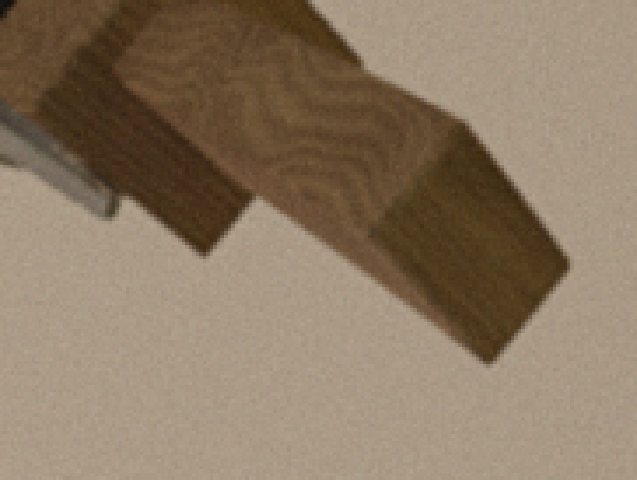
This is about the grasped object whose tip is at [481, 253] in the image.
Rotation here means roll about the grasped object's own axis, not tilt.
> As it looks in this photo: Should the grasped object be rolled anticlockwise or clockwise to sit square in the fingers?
Anticlockwise
